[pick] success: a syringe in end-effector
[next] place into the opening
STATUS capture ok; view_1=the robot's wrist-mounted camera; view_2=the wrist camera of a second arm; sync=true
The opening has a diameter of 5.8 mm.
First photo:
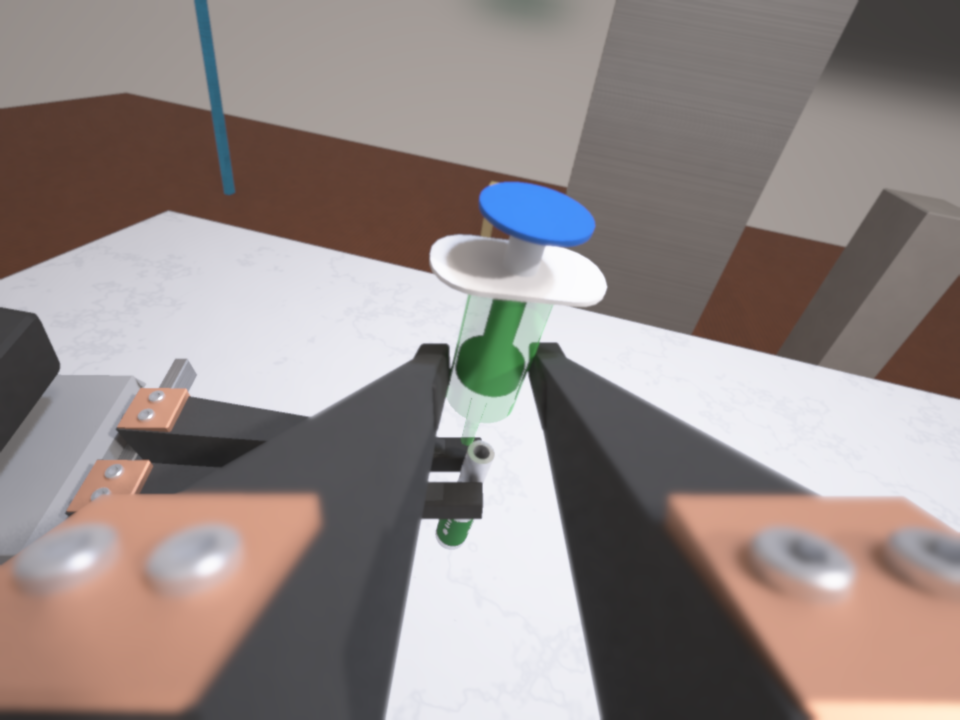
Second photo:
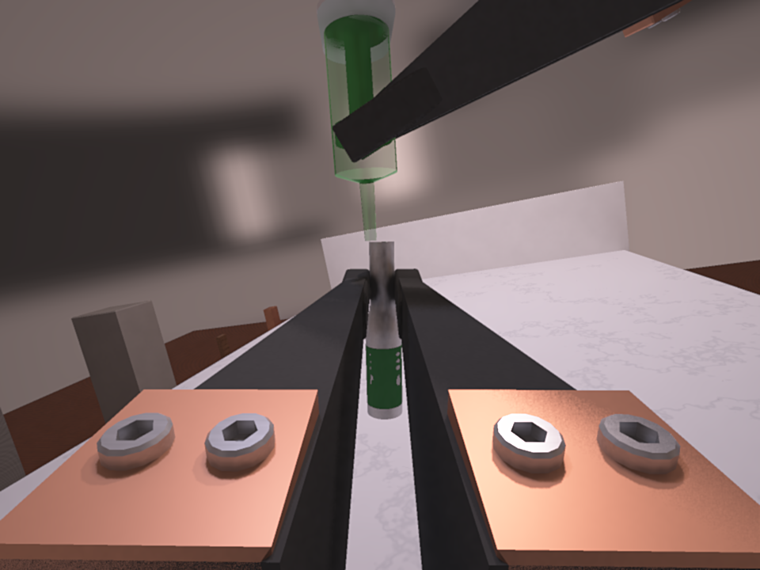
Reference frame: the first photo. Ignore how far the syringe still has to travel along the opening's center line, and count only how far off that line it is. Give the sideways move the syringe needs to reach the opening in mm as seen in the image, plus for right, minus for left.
+6.0 mm
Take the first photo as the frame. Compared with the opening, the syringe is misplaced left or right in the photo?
Left
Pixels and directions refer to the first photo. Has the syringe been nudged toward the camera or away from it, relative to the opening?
Away from it
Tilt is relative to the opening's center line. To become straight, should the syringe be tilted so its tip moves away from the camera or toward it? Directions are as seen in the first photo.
It should be tilted so its tip moves away from the camera.
